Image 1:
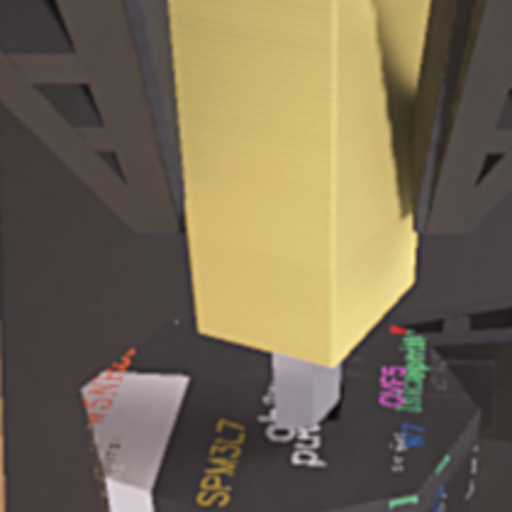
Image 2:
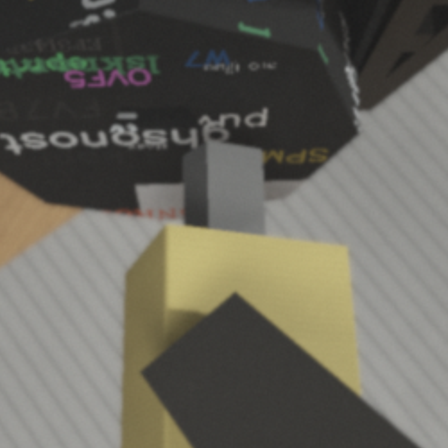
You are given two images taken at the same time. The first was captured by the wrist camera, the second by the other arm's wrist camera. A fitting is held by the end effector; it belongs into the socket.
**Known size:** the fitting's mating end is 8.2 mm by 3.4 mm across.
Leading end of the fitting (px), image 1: (311, 409)
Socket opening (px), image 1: (321, 401)
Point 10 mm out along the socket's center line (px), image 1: (320, 316)
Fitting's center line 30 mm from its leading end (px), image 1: (307, 94)
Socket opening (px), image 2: (155, 119)
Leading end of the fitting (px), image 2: (228, 152)
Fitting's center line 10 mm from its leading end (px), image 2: (231, 248)
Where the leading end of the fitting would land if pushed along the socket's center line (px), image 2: (227, 118)
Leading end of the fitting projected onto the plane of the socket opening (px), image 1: (311, 440)
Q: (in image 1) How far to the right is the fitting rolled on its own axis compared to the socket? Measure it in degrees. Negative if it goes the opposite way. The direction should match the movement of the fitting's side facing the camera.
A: -21
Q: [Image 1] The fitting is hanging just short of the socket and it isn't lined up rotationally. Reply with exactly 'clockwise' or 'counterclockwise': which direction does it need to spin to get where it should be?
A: counterclockwise
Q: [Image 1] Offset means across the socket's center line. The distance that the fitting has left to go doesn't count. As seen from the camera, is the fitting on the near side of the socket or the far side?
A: near
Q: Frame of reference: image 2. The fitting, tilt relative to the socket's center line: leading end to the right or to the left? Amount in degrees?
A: 0°
